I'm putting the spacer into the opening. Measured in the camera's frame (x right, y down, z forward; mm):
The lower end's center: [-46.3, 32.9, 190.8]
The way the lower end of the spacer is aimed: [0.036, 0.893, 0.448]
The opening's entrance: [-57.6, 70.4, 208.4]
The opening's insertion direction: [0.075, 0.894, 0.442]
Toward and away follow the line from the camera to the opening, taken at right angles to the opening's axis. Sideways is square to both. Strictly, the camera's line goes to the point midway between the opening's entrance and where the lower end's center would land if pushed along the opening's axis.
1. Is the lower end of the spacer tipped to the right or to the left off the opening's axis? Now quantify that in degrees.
Left, 1.9 degrees

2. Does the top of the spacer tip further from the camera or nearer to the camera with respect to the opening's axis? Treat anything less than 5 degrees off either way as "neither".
neither

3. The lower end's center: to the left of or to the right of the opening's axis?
Right
